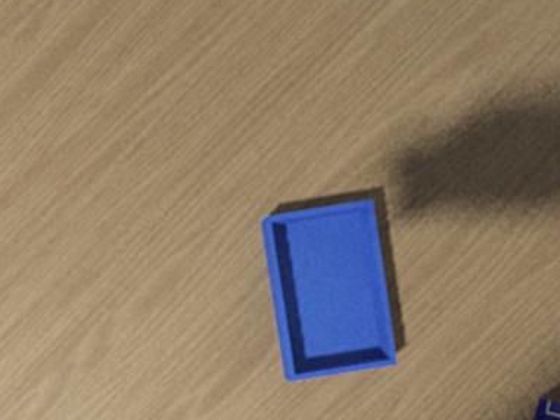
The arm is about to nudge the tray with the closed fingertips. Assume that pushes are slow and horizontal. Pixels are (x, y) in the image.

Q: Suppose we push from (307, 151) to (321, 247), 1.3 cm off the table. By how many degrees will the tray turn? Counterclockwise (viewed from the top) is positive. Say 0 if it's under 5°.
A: 0
